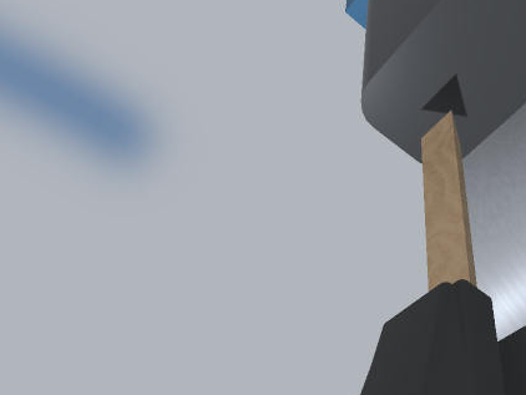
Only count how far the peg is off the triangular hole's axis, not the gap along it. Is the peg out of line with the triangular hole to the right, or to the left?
left
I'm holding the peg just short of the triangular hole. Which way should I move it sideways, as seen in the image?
Right.
